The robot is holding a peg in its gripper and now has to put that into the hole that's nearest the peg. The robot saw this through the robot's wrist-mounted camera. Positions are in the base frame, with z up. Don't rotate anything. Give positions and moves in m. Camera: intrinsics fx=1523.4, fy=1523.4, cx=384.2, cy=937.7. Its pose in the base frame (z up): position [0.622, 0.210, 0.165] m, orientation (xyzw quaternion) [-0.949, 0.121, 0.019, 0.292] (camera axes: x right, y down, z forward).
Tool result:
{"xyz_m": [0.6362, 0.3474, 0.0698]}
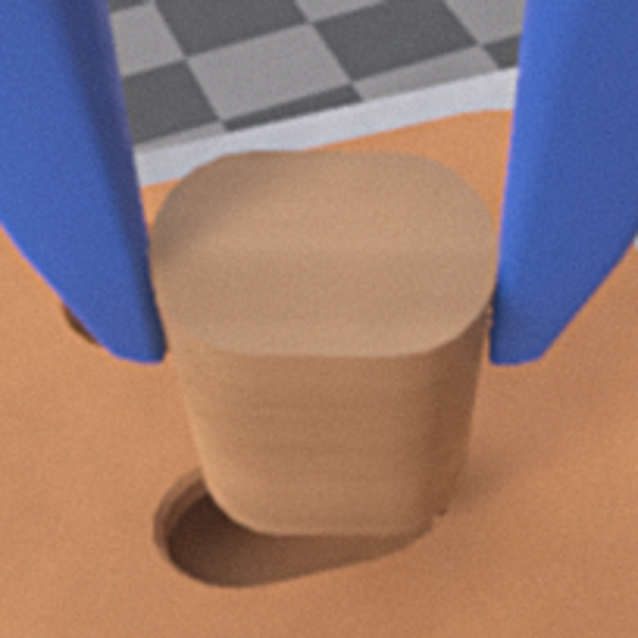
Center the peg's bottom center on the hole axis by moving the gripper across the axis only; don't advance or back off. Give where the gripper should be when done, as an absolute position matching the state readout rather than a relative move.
[0.6312, 0.3472, 0.0698]
